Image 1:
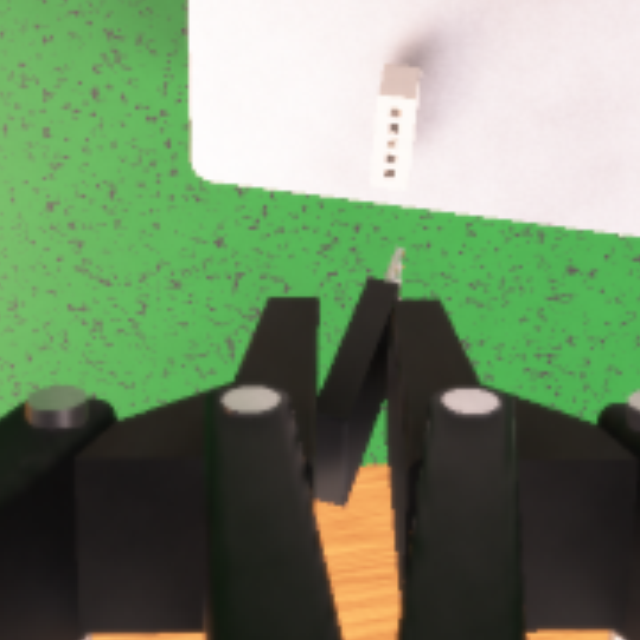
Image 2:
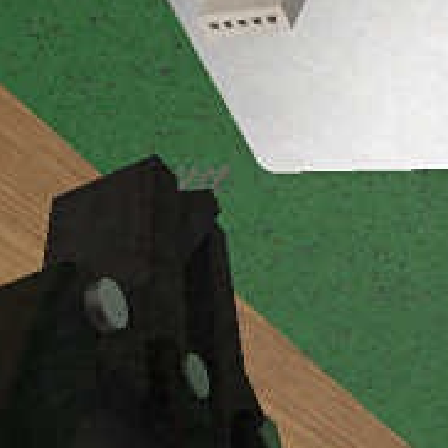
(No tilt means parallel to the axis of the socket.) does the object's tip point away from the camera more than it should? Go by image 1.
no
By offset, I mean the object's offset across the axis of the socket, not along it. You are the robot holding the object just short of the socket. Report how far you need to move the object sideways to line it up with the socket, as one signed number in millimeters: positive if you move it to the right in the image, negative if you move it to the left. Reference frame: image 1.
-3.6 mm
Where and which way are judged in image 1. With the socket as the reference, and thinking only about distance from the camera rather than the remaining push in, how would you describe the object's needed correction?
Further from the camera
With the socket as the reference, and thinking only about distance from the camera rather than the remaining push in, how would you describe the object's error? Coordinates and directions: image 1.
Closer to the camera than the target
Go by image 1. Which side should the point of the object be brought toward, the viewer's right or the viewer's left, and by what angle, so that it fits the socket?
The viewer's left, 9°
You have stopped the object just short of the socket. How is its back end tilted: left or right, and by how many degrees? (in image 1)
Left, 9°
